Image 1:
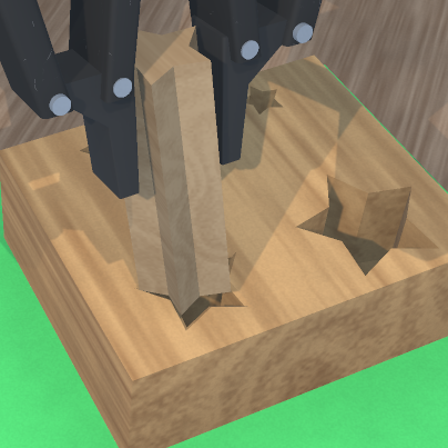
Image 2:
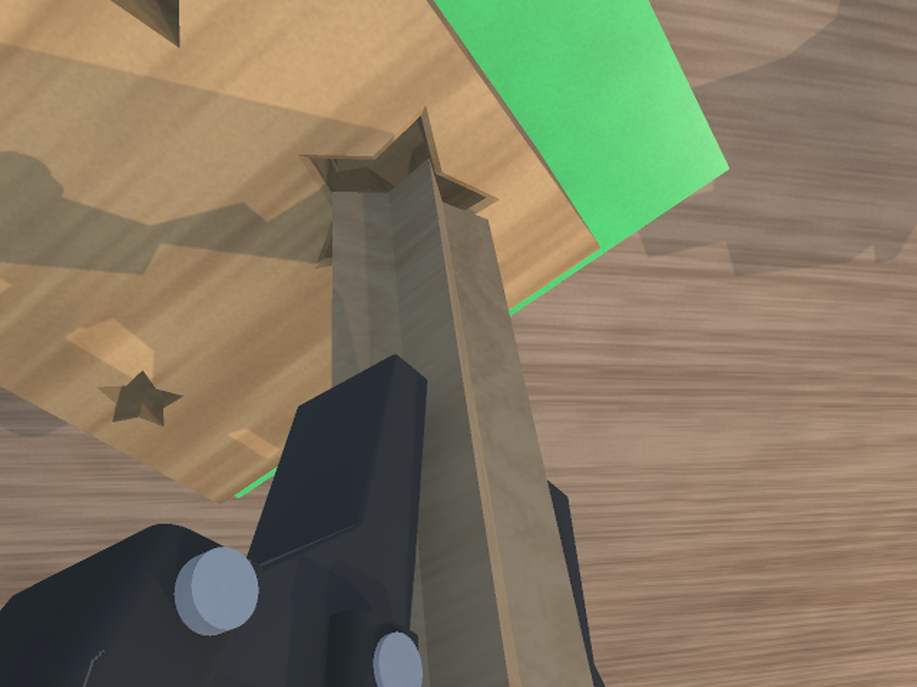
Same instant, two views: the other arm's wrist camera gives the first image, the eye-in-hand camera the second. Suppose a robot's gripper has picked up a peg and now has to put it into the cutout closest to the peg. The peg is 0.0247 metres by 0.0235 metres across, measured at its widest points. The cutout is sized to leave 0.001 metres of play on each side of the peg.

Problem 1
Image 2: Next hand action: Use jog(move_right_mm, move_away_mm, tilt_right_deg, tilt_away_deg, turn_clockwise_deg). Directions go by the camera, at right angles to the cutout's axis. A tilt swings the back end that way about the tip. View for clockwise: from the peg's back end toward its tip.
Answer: jog(-1.1, -2.5, 5, -9, 2)
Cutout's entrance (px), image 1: (194, 282)
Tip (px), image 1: (186, 280)
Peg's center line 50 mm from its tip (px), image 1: (168, 134)
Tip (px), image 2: (406, 226)
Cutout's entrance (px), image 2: (395, 207)
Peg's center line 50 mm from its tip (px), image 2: (436, 517)
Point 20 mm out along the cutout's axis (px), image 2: (411, 278)
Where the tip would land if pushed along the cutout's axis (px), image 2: (404, 219)
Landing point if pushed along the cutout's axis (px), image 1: (185, 285)
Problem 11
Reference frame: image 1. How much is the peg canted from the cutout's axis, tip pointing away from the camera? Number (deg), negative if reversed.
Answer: -4
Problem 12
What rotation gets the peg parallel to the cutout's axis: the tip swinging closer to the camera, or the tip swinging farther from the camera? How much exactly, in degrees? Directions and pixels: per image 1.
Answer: Farther, 4 degrees
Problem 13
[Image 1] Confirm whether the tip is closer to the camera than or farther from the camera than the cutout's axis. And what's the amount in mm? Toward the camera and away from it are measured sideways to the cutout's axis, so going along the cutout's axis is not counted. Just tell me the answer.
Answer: Closer, 1 mm
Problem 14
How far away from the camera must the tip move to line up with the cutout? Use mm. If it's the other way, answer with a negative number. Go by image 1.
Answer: 1
